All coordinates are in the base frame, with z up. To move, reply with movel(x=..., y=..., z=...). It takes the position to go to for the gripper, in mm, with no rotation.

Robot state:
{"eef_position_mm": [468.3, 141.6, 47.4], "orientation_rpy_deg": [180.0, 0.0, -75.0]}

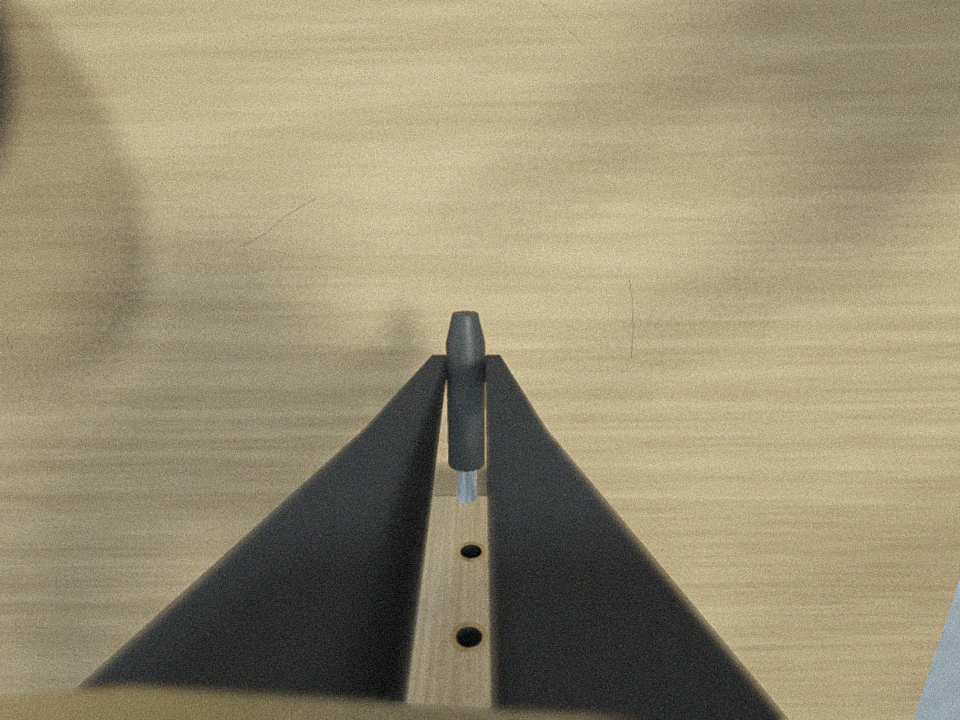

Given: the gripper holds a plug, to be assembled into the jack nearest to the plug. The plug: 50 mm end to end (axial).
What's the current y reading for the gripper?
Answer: 141.6
